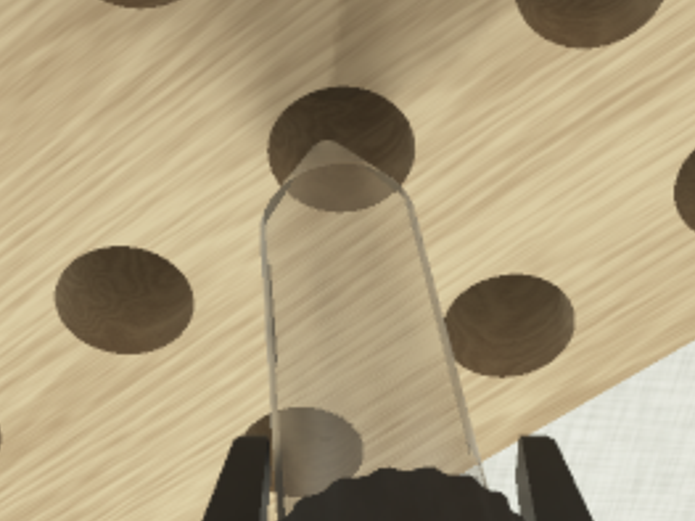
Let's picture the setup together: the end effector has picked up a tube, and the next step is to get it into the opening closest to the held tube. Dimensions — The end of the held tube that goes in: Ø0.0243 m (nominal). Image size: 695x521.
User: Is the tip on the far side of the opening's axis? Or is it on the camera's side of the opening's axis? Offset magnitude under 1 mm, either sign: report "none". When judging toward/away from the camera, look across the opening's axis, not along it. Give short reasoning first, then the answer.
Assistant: Tip at (326, 155), opening at (341, 151)
Gap along the axis ≈ 7.1 mm
Pushed straight in, it lands at (325, 134)
Its miss has a component of 17.8 px towards the camera
Scale that way ≈ 4.88 px/mm
Offset = 17.8 / 4.88 = 3.6 mm
=> Camera's side

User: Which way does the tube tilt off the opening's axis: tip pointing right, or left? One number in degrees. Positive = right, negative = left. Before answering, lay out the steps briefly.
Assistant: Tip at (326, 155)
50 mm back along its center line: (358, 353)
If it were straight, that would be at (335, 355)
The difference has a component of 23.7 px right
At about 7.53 px/mm, that's 23.7 / 7.53 = 3.1 mm
Its rear end leans asin(3.1 / 50) = 4° that way, so its tip points left
=> -4
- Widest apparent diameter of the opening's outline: 148 px
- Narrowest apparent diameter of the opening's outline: 125 px
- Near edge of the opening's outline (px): (338, 86)
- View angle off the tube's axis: 32°
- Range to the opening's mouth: 20.7 cm
